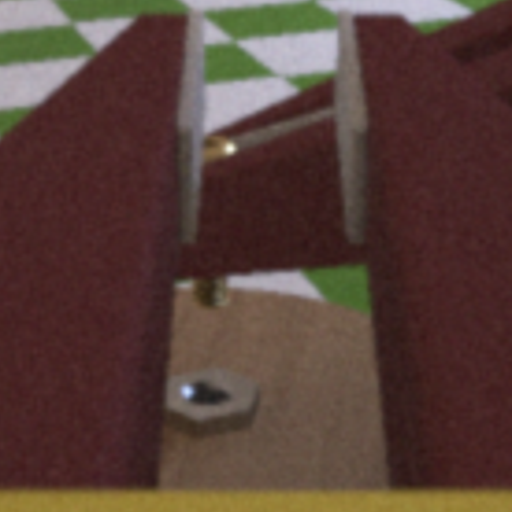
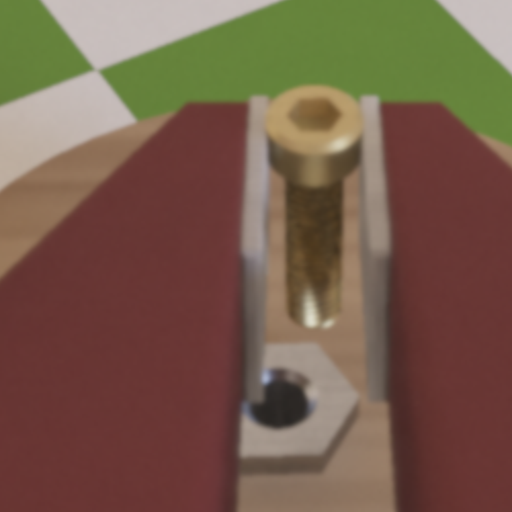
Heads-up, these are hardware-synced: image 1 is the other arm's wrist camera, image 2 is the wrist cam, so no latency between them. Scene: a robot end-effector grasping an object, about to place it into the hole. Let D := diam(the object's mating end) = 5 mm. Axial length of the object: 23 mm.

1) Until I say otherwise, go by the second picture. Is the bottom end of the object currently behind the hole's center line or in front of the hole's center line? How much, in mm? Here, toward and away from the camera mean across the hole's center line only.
behind, 0.2 mm
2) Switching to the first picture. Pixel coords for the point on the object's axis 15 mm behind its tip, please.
(207, 199)
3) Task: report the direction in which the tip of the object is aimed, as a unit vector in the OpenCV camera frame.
[0.02, 0.96, 0.28]
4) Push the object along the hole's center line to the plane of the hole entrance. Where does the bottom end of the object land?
(213, 381)
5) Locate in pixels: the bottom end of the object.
(210, 302)
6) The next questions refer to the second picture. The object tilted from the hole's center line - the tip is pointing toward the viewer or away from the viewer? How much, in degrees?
0.0°
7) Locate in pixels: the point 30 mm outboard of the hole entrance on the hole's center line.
(274, 162)
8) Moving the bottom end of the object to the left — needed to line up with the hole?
yes
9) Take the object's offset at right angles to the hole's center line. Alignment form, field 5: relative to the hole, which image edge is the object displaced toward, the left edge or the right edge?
Right edge
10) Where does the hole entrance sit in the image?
(278, 398)
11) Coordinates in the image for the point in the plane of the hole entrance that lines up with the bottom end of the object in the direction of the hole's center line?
(313, 396)
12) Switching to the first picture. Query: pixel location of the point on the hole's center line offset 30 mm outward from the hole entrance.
(201, 187)
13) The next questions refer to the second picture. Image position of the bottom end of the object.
(313, 308)
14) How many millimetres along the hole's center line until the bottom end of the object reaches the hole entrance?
12.1 mm
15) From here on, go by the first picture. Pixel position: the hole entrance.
(208, 392)
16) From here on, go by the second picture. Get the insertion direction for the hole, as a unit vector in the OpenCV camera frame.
[0.00, 0.71, 0.71]
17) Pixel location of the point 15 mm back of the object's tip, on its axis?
(314, 186)
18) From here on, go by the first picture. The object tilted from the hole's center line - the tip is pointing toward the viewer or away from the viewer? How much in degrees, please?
0.0°
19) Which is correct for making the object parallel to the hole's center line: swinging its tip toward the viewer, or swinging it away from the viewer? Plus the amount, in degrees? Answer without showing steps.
0.0°
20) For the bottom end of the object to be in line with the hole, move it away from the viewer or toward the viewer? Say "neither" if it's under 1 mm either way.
toward
